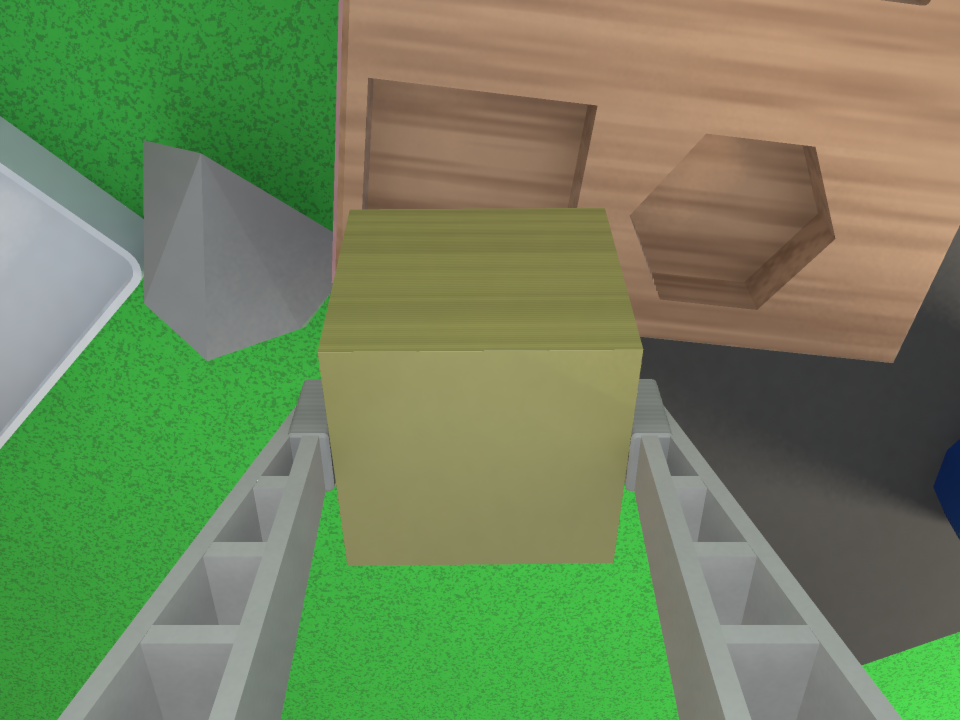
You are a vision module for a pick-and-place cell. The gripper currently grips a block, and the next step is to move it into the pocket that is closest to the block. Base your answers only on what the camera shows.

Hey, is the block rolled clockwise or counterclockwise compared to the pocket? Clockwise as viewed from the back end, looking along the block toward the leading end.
Counterclockwise
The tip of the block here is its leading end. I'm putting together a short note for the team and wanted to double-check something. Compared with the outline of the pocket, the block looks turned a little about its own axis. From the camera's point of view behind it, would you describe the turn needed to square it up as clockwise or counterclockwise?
Clockwise
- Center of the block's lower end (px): (477, 314)
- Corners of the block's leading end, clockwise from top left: (349, 209), (604, 207), (586, 403), (369, 404)
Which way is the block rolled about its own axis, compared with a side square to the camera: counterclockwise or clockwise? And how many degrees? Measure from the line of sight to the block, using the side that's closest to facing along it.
0.8° clockwise
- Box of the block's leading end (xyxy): [349, 207, 604, 404]
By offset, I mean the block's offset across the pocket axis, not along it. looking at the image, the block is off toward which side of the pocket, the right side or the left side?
the right side
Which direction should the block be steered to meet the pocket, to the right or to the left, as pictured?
It should be steered to the left.
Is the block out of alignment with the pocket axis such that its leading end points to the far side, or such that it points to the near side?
Near side
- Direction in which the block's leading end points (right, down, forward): [-0.01, -0.60, 0.80]
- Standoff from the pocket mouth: 45.2 mm
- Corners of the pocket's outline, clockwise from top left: (368, 77), (597, 105), (558, 300), (358, 278)
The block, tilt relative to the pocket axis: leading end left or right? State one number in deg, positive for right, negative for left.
-1.1
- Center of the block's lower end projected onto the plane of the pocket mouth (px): (479, 212)
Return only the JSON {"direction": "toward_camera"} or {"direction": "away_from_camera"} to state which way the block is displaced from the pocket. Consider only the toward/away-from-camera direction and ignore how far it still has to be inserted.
{"direction": "away_from_camera"}
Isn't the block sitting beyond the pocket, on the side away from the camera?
Yes
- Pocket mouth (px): (470, 197)
